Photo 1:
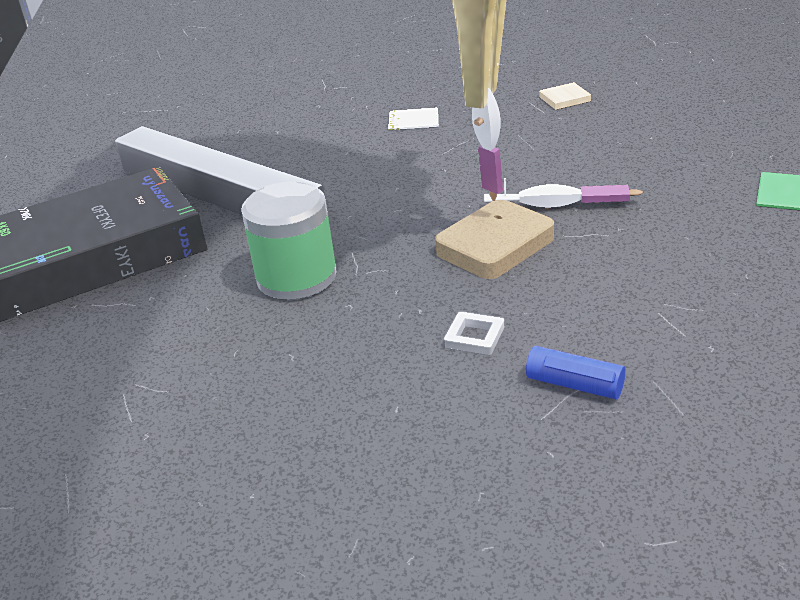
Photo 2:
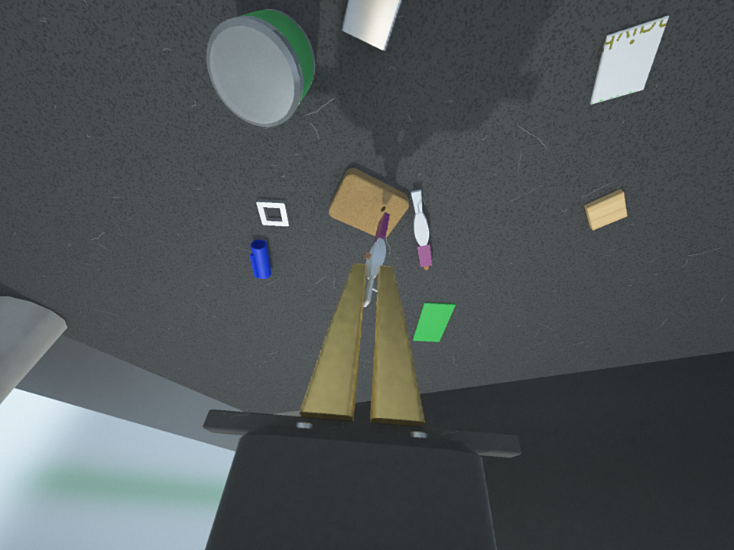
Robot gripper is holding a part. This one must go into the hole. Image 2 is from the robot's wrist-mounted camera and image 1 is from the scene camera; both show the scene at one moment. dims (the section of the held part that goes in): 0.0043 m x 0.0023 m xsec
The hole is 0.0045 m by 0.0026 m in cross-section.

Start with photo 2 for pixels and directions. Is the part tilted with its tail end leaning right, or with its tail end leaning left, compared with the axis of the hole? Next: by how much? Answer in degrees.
7.4 degrees left
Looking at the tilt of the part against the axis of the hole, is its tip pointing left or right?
right
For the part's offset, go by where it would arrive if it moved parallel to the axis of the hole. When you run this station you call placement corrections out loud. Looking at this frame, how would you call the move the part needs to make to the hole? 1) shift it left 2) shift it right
1
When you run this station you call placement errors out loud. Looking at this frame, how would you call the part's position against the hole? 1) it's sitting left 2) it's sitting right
2
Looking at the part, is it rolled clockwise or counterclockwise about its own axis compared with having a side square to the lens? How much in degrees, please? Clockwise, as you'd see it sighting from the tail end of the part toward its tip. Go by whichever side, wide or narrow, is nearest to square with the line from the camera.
Unclear from this view: somewhere between 54.0 degrees clockwise and 11.0 degrees clockwise. A closer look or another angle would help.
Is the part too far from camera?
No
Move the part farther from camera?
Yes
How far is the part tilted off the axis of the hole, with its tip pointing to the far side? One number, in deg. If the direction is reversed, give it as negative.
0.9
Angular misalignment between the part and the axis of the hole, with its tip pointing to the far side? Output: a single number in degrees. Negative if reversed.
0.9
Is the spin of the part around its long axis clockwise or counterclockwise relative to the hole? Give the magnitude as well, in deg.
Hard to tell from this view: probably between 5.0 degrees clockwise and 32.0 degrees counterclockwise. A closer look or another angle would help.
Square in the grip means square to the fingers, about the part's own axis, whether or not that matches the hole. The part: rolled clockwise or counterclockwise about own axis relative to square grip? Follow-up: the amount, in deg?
Can't tell exactly from this view: somewhere between 32.0 degrees clockwise and 5.0 degrees counterclockwise. A closer look or another angle would help.
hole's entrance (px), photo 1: (498, 217)
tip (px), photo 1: (493, 200)
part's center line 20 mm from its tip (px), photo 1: (490, 164)
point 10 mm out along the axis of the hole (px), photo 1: (497, 198)
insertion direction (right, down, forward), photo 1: [0.09, 0.81, 0.58]
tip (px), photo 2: (385, 213)
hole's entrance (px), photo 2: (383, 209)
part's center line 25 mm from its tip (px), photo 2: (380, 237)
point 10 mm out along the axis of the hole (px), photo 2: (383, 217)
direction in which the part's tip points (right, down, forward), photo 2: [0.16, -0.71, 0.68]
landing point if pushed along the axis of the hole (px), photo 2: (385, 206)
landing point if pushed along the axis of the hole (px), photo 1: (494, 215)
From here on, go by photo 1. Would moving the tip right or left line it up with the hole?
right
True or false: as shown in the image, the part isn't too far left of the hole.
False
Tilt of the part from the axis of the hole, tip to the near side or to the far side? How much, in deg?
7.1 degrees to the far side
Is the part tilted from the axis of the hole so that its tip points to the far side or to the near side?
far side
